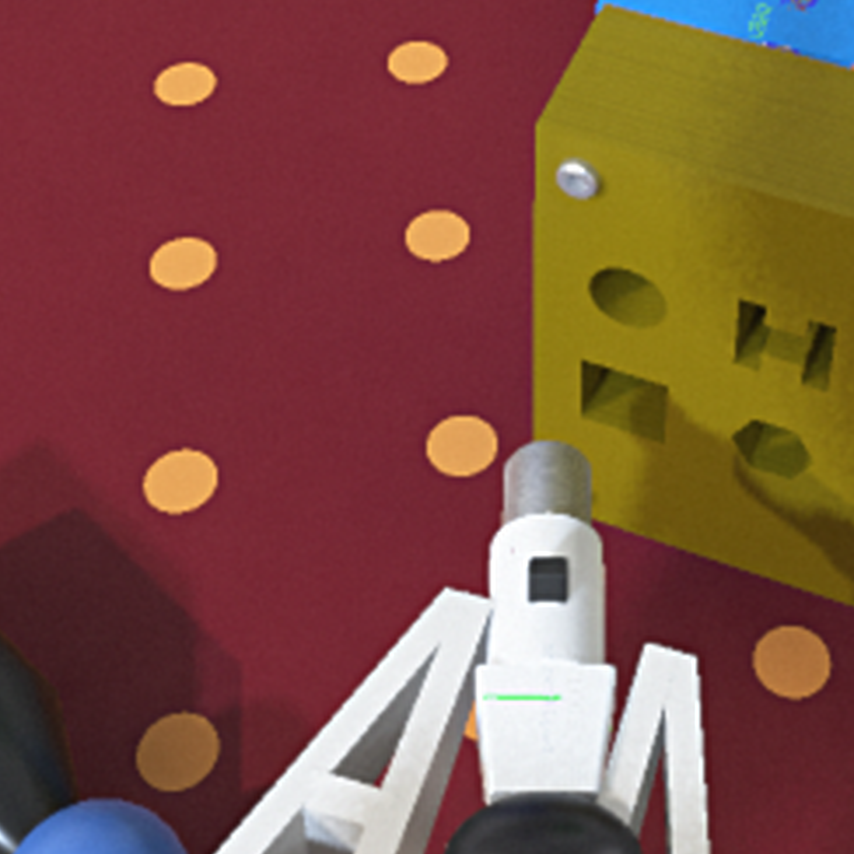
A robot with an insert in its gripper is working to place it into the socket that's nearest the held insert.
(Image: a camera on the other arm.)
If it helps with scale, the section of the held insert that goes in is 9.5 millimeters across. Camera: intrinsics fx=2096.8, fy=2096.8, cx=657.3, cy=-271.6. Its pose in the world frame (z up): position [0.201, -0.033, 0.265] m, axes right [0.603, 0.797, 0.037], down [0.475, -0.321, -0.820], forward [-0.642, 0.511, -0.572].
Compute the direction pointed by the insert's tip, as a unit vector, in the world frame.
[-0.81, 0.57, -0.10]
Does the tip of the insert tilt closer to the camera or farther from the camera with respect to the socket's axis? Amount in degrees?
Farther, 11 degrees
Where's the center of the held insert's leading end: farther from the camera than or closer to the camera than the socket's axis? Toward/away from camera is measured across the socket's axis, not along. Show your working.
Tip at [548, 469], socket at [627, 298]
Gap along the axis ≈ 22.4 mm
Pushed straight in, it lands at [618, 316]
Its miss has a component of 20.6 px farther from the camera
Scale that way ≈ 5.32 px/mm
Offset = 20.6 / 5.32 = 3.9 mm
Final answer: Farther
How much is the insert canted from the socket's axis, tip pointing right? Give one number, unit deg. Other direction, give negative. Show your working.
Tip at [548, 469]
30 mm back along its center line: [544, 715]
If it were straight, that would be at [434, 714]
The difference has a component of 100.0 px right
At about 10.29 px/mm, that's 100.0 / 10.29 = 9.7 mm
Its rear end leans asin(9.7 / 30) = 19° that way, so its tip points left
Final answer: -19
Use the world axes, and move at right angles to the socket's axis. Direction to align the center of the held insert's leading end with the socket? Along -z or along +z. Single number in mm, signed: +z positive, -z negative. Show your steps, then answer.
Move right ≈ 0.1 mm, along [0.81, 0.53, -0.25]
Move farther from the camera ≈ -3.9 mm, along [-0.21, -0.14, -0.97]
z: 0.1 × -0.25 + -3.9 × -0.97 = 3.8 mm
Final answer: 3.8
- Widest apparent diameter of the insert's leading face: 82 px
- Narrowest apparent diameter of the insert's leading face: 57 px
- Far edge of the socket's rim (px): [616, 321]
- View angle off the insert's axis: 49 degrees
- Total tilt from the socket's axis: 22 degrees
